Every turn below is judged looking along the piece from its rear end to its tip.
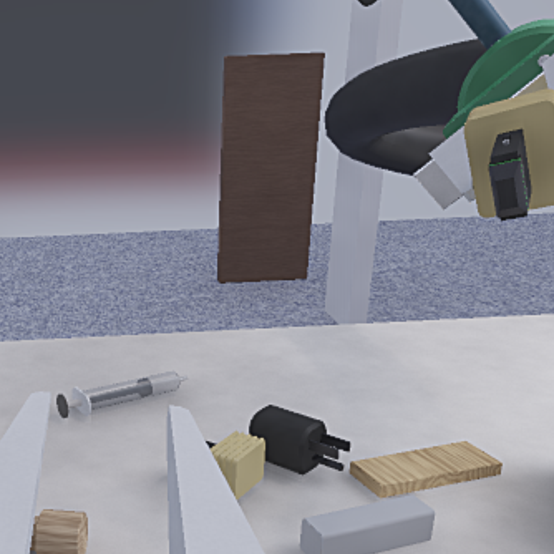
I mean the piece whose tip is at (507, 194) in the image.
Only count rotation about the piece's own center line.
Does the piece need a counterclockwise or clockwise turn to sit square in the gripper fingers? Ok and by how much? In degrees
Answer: 27° clockwise
